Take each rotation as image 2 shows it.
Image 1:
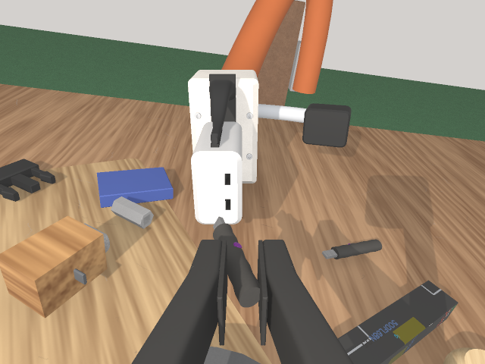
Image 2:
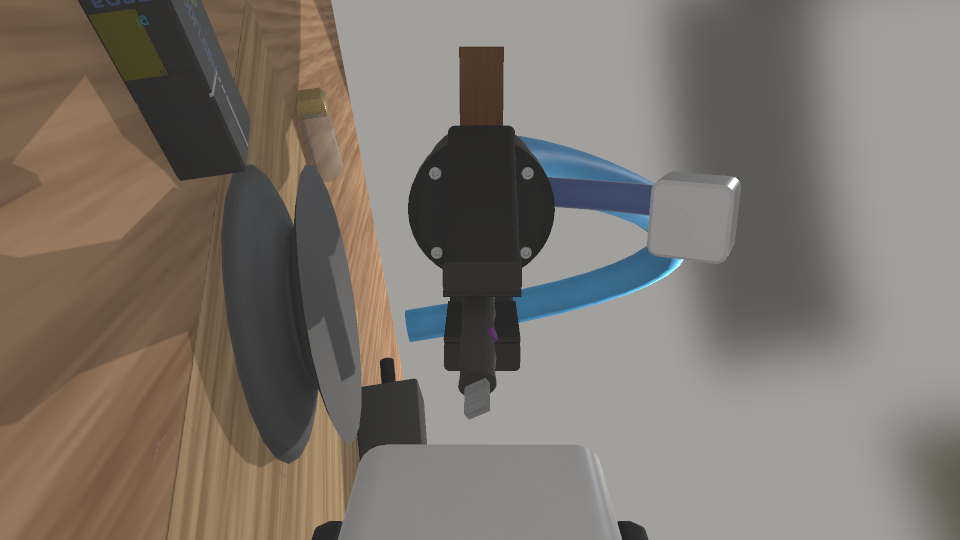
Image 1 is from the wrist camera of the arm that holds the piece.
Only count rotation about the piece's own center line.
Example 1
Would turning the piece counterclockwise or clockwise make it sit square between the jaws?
clockwise
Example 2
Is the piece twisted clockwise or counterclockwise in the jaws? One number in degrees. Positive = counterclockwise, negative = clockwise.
31
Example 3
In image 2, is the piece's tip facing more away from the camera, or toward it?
toward
